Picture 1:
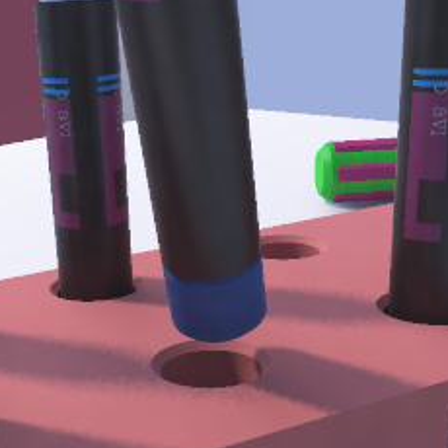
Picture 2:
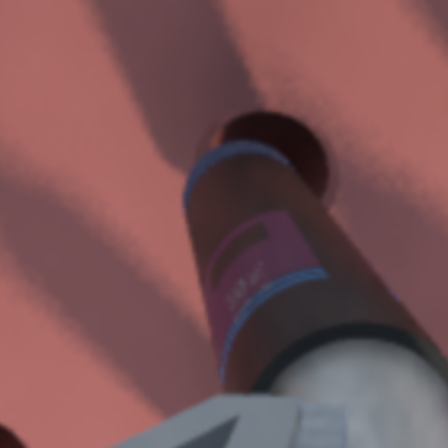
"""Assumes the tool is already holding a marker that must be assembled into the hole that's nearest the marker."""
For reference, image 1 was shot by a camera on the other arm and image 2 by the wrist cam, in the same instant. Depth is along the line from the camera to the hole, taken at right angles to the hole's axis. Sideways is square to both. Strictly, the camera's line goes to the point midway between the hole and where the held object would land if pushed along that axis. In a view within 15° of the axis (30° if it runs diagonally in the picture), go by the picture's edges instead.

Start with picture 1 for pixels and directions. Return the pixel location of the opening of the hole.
(210, 361)
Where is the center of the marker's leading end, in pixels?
(219, 316)
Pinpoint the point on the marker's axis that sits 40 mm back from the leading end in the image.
(184, 58)
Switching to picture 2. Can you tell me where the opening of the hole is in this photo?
(266, 174)
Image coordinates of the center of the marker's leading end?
(242, 199)
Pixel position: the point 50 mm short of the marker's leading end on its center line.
(287, 293)
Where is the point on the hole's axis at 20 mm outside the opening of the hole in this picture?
(244, 236)
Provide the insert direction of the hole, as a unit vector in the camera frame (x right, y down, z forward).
[0.06, -0.44, 0.90]
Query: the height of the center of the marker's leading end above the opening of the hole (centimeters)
0.66 cm
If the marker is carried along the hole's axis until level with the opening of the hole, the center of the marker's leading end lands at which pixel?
(249, 180)
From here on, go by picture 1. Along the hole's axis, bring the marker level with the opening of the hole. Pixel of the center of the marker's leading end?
(220, 357)
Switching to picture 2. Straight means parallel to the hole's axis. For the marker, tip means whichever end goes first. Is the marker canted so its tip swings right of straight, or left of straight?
Left
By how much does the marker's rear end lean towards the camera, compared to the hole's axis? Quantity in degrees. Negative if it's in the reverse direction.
15
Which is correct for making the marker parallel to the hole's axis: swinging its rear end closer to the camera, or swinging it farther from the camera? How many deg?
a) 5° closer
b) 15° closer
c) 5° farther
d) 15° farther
d
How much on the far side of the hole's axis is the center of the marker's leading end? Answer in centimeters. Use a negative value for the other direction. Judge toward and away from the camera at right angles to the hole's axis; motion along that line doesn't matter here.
0.16
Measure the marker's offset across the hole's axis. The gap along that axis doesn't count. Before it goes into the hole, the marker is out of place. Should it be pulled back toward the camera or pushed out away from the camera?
Pulled back
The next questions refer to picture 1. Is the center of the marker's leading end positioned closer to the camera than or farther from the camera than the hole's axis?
Farther
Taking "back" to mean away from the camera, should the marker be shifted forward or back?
forward
